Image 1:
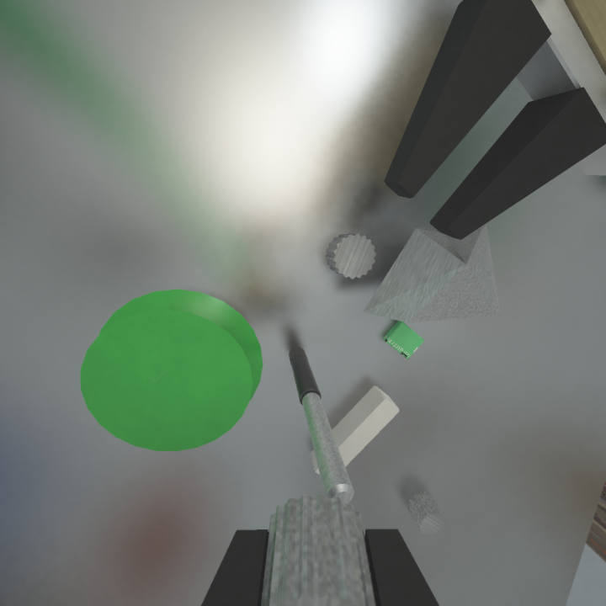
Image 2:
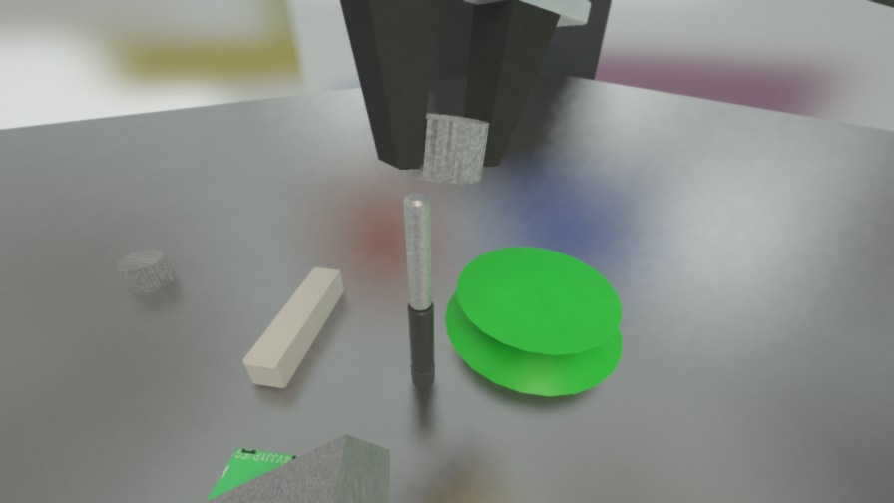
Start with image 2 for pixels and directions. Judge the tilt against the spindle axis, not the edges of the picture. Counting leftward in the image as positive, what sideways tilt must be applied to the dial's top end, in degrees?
6°
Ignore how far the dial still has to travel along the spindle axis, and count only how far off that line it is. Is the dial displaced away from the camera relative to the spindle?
Yes
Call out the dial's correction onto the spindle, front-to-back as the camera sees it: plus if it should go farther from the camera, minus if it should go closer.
-2.8 mm
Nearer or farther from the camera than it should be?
farther
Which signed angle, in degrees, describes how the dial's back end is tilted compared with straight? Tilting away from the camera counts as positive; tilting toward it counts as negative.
+10°
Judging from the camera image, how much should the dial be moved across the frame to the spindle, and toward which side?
8.1 mm toward the left
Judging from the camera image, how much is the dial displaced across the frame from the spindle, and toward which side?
8.1 mm toward the right
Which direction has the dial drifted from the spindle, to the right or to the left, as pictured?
It has drifted to the right.
